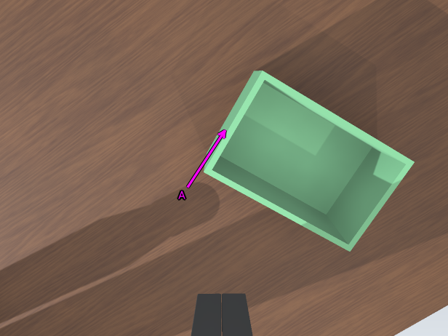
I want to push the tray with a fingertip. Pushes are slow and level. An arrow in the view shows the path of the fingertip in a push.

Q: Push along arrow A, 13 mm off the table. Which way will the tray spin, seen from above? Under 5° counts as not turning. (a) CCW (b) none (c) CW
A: c
